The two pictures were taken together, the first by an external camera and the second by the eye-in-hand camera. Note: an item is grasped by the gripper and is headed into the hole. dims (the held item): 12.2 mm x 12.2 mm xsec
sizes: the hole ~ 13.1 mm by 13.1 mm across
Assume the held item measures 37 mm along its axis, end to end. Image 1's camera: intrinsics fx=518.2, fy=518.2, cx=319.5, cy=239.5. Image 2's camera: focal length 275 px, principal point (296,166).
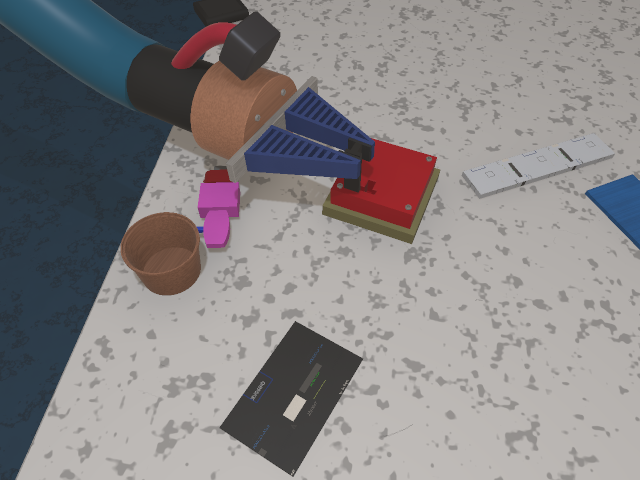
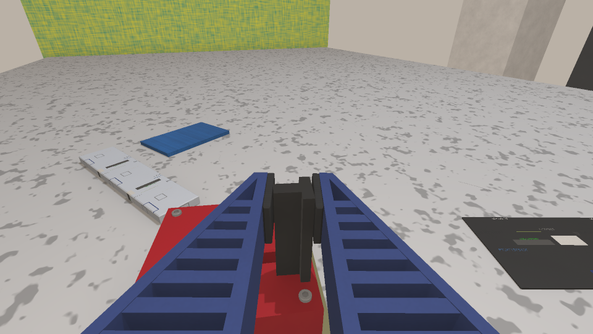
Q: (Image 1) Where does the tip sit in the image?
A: (354,185)
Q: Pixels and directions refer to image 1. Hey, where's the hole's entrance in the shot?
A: (369,185)
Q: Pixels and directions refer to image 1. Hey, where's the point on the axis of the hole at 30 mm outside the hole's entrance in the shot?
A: (372,157)
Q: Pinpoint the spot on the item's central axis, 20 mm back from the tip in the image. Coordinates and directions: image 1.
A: (354,166)
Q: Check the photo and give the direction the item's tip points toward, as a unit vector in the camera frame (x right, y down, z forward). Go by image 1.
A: [0.03, 0.61, 0.79]
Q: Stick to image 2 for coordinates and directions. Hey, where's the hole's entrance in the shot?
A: (274,255)
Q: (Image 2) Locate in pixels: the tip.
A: (292,269)
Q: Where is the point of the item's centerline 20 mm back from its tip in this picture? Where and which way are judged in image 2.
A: (292,229)
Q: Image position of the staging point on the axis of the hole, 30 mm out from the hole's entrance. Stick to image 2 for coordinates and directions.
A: (271,195)
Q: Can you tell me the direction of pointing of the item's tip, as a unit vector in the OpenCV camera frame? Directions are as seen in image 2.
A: [-0.01, 0.86, 0.50]
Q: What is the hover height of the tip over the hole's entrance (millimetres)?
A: 3
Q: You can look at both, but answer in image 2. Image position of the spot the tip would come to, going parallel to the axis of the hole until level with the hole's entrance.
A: (292,273)
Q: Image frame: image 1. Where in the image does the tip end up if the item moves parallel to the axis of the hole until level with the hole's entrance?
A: (354,187)
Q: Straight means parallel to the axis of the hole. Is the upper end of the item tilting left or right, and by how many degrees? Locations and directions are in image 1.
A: Left, 2 degrees
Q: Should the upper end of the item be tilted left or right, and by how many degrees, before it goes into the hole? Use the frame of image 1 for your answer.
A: Right, 2 degrees
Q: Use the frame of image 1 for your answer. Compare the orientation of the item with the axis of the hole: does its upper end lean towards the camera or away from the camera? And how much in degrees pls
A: 0°
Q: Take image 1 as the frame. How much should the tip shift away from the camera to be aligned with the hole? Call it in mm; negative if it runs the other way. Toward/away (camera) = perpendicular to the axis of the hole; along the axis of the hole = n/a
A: 3
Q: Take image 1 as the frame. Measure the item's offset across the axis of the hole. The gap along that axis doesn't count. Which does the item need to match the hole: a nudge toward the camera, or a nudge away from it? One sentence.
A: It needs a nudge away from the camera.
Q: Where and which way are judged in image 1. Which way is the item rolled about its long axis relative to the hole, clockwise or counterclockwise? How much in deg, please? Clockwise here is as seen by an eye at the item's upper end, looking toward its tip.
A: 3° clockwise
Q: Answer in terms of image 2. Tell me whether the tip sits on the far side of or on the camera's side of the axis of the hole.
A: Camera's side
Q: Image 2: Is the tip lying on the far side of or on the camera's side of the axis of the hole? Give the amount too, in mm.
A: 10 mm to the camera's side
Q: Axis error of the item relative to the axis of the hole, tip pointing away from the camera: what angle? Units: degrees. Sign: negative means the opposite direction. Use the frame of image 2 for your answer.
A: 2
